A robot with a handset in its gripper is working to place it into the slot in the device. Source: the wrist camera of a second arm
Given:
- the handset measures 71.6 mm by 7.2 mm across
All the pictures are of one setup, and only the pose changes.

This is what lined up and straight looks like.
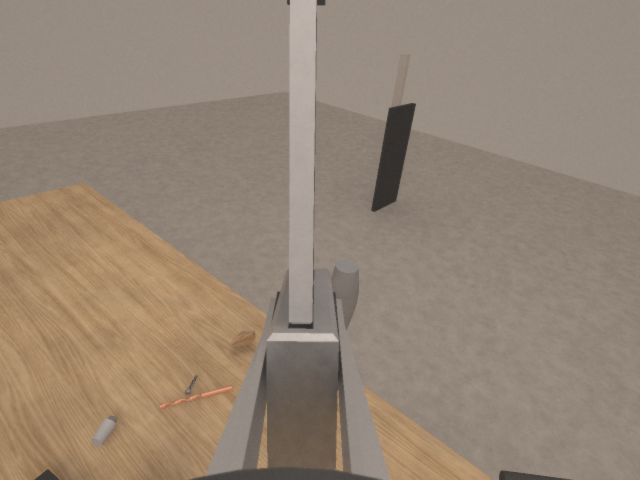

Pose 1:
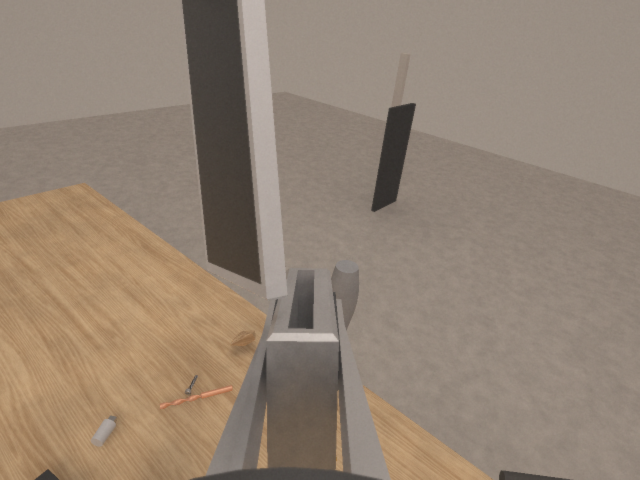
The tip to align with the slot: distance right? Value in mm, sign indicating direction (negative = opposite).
25.0
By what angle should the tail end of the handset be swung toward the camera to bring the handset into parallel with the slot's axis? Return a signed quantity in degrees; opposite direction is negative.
4
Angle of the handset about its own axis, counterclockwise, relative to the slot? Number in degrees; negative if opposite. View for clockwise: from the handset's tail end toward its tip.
30
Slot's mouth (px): (304, 292)
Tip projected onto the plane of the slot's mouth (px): (240, 292)

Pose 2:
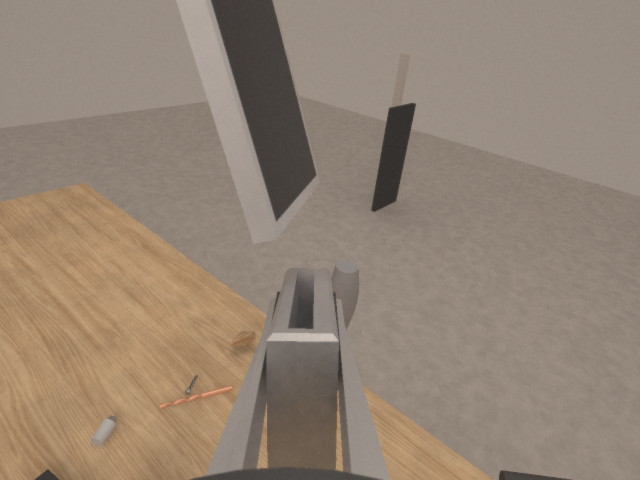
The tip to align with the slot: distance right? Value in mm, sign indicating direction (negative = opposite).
3.8
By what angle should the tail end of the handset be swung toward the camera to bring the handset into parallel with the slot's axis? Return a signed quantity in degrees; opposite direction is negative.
-7
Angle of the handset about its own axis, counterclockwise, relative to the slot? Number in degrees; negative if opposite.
-12
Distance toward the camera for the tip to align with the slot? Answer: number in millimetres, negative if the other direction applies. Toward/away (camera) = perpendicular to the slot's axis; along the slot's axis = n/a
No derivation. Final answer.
-6.5
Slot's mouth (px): (304, 292)
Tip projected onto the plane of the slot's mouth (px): (294, 298)
